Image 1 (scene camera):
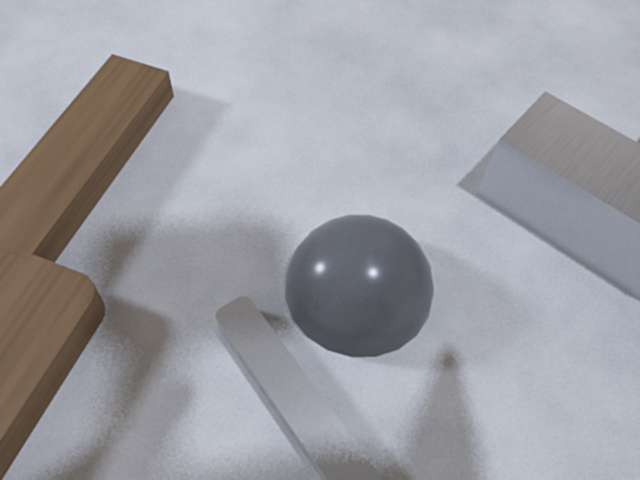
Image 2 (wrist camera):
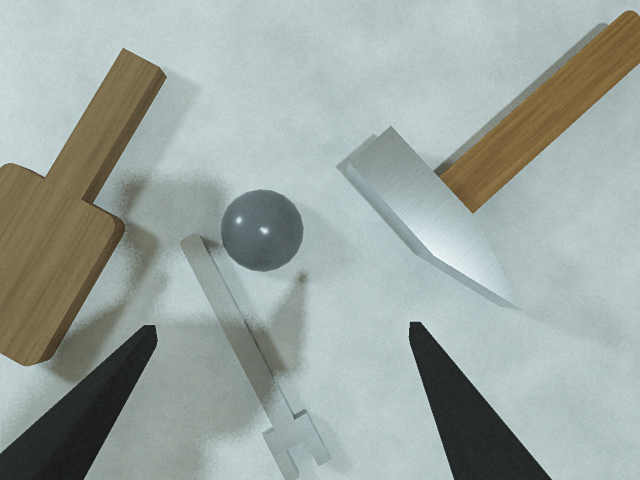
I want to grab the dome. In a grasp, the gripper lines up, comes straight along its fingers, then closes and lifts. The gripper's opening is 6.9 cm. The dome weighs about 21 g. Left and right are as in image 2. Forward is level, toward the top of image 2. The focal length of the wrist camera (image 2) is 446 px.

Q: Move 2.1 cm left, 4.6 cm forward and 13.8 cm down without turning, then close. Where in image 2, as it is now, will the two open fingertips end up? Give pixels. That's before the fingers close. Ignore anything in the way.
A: (207, 224) and (324, 223)

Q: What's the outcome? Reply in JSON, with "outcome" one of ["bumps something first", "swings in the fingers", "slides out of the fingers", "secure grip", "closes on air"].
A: {"outcome": "slides out of the fingers"}
